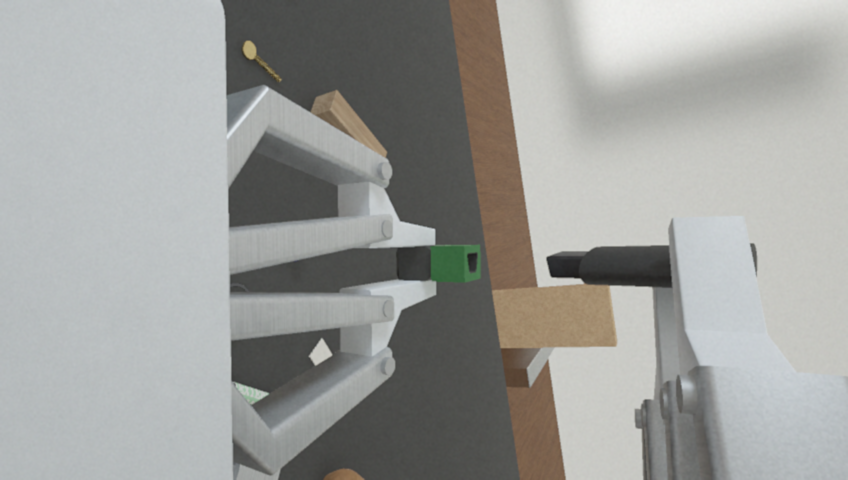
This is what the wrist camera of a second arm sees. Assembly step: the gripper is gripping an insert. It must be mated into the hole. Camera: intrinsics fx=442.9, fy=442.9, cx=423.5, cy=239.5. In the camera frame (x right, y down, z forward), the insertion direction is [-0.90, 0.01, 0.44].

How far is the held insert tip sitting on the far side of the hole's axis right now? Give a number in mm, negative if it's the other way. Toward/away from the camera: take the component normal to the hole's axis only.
-19.5
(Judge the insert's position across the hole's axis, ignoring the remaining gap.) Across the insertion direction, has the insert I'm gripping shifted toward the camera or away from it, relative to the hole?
It has shifted toward the camera.
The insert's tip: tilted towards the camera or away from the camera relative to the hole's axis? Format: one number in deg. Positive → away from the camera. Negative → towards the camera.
+15
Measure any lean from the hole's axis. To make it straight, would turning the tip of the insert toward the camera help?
Yes
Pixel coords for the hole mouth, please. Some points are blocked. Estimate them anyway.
[472, 262]
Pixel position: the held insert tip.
[554, 264]
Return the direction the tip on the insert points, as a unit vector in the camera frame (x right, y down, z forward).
[-0.75, 0.03, 0.66]
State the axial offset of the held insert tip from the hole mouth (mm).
27.7 mm
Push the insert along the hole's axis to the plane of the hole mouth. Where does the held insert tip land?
[447, 263]
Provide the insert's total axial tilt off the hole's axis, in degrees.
15°
